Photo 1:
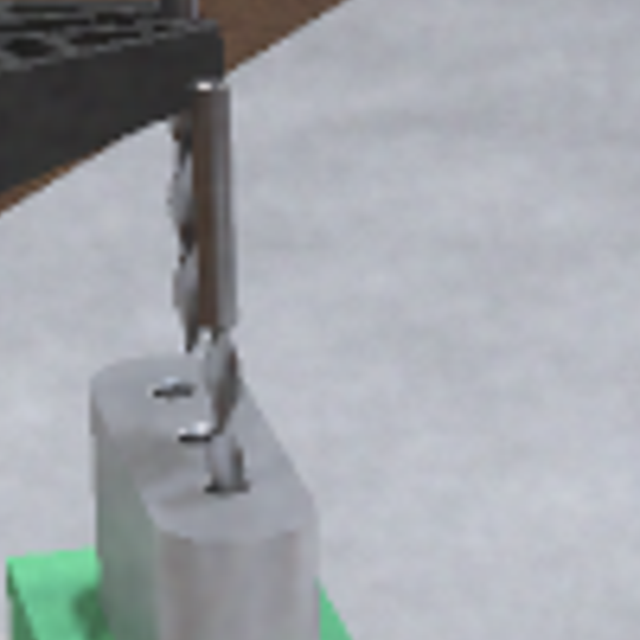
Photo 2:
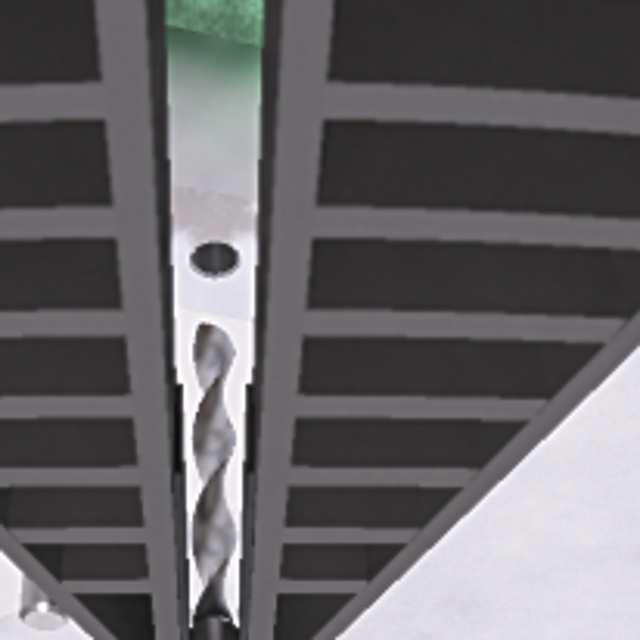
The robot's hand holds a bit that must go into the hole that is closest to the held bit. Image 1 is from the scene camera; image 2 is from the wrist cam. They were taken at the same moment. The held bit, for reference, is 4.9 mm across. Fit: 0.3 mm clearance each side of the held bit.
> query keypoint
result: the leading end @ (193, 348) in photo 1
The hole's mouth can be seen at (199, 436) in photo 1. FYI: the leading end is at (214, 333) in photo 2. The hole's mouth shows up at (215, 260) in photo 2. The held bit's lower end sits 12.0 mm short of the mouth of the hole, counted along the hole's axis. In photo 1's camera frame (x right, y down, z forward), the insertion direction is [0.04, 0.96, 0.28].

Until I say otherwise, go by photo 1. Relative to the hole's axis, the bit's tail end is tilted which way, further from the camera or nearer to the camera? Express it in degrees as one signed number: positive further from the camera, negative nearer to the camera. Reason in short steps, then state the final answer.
If it were straight, the bit would be seen about 70° from end-on
It's seen about 70° from end-on
Its tail end leans 70 - 70 = 0°
Answer: 0

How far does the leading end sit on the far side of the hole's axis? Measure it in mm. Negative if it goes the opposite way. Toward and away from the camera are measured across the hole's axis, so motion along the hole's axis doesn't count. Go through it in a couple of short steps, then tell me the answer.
Photo 1: leading end at (193, 348), hole at (199, 436)
Photo 2: leading end at (214, 333), hole at (215, 260)
Let g be the gap along the axis, d the offset away from photo 1's camera, and s the offset to the right in photo 1
s ≈ -0.2 mm
In photo 1 it looks 11.1 mm out along the axis: 0.93 g + 0.37 d = 11.1
In photo 2 it looks -0.1 mm across the axis (right is positive): 0.89 d - 0.45 s = -0.1
Solving: g = 12.0 mm, d = -0.2 mm
Answer: -0.2
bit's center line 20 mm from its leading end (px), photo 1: (187, 198)
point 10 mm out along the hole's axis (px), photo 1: (195, 362)
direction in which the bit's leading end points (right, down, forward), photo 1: [0.04, 0.96, 0.28]
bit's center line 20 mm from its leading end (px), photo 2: (214, 475)
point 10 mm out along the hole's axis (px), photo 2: (215, 321)
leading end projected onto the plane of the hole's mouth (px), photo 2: (214, 259)
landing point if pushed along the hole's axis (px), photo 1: (197, 436)
